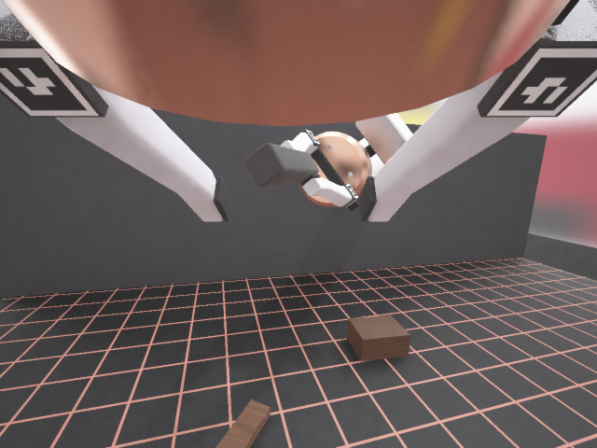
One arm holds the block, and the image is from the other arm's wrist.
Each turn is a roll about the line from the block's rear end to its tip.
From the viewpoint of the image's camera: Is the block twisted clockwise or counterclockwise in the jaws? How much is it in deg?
clockwise, 6°

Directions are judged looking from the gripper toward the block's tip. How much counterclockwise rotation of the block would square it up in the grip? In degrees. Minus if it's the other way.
-6

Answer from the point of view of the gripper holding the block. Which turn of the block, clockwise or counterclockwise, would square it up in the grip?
clockwise
